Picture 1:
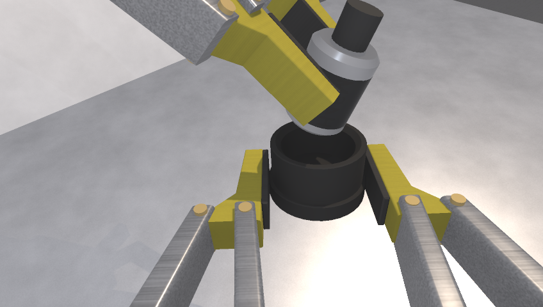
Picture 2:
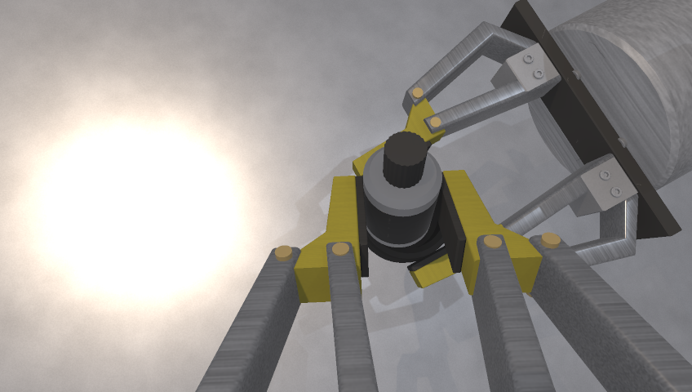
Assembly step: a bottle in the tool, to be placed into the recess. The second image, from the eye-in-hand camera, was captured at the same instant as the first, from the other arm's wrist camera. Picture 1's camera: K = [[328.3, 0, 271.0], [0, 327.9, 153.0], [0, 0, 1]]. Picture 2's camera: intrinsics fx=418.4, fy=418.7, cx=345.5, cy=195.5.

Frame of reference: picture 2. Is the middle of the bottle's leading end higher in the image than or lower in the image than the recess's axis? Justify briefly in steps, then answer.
Leading end at (396, 219), recess at (407, 210)
Gap along the axis ≈ 6.3 mm
Pushed straight in, it lands at (395, 221)
Its miss has a component of 10.5 px down in the image
Scale that way ≈ 2.53 px/mm
Offset = 10.5 / 2.53 = 4.2 mm
Answer: lower
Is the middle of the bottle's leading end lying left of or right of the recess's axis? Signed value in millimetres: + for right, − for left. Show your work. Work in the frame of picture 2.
Leading end at (396, 219), recess at (407, 210)
Gap along the axis ≈ 6.3 mm
Pushed straight in, it lands at (395, 221)
Its miss has a component of 12.9 px left
Scale that way ≈ 2.55 px/mm
Offset = 12.9 / 2.55 = 5.1 mm
Answer: -5.1
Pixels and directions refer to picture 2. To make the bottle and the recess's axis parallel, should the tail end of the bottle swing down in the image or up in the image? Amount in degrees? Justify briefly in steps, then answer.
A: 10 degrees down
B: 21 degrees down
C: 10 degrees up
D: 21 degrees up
Leading end at (396, 219)
30 mm back along its center line: (402, 175)
If it were straight, that would be at (405, 208)
The difference has a component of 34.1 px up in the image
At about 3.17 px/mm, that's 34.1 / 3.17 = 10.8 mm
Its tail end leans asin(10.8 / 30) = 21° that way, so its leading end points down in the image
Answer: B
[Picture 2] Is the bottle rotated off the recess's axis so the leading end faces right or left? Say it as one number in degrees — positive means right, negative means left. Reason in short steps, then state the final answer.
Leading end at (396, 219)
30 mm back along its center line: (402, 175)
If it were straight, that would be at (405, 208)
The difference has a component of 2.0 px left
At about 3.22 px/mm, that's 2.0 / 3.22 = 0.6 mm
Its tail end leans asin(0.6 / 30) = 1° that way, so its leading end points right
Answer: 1
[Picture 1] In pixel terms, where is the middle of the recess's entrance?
(317, 139)
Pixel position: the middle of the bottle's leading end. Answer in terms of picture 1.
(313, 118)
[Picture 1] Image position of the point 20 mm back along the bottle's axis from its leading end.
(333, 75)
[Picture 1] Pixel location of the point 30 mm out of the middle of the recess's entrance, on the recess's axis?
(320, 65)
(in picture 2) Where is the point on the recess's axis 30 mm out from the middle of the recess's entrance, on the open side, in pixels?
(418, 198)
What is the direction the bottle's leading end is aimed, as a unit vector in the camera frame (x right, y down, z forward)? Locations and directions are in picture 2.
[0.05, 0.50, 0.86]
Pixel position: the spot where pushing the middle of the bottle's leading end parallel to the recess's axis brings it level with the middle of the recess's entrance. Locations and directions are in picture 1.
(312, 131)
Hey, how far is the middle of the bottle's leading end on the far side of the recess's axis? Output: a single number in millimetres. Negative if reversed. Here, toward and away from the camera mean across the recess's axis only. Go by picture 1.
6.2
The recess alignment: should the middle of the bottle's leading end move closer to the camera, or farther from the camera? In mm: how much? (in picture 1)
6.2 mm closer
